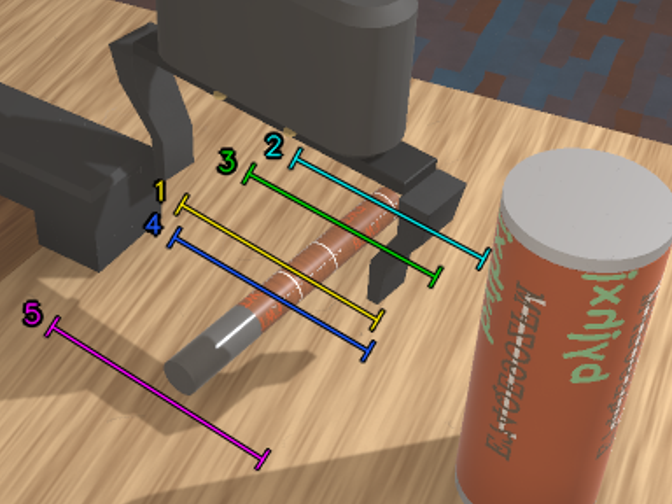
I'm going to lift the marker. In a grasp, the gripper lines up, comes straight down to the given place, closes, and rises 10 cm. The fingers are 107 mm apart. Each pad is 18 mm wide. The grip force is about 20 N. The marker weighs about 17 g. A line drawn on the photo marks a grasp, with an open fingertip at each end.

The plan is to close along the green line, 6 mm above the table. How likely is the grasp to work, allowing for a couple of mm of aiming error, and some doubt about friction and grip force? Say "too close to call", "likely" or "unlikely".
likely
